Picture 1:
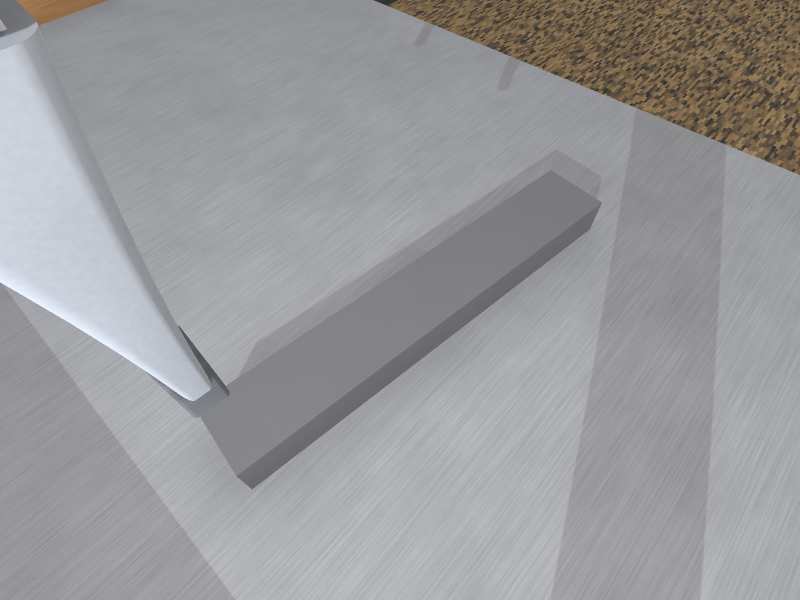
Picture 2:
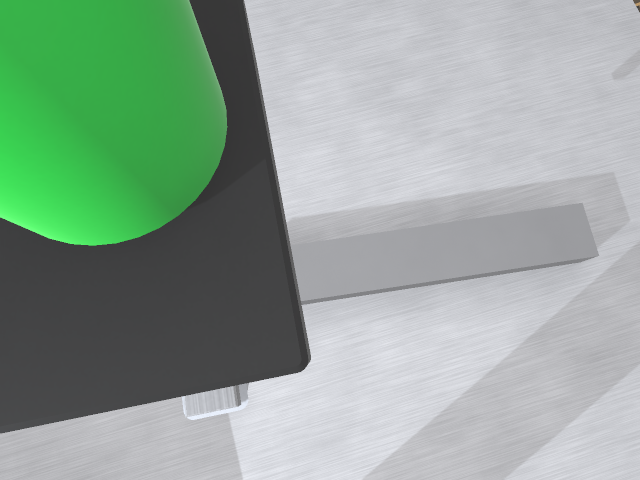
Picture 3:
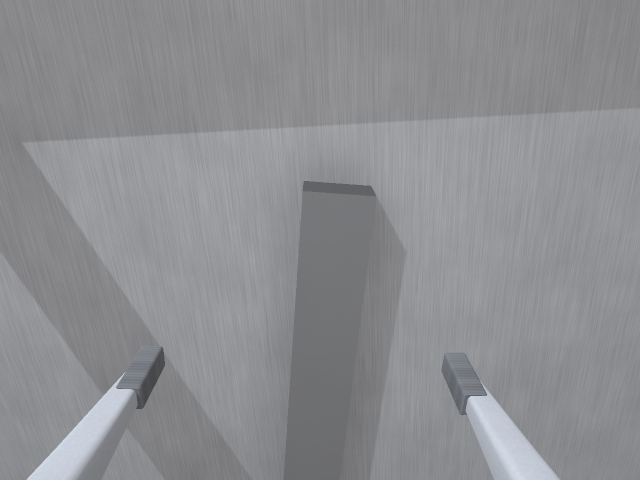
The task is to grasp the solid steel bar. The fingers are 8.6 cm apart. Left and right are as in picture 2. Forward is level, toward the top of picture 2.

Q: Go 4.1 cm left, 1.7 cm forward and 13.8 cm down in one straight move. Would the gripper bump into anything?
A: No
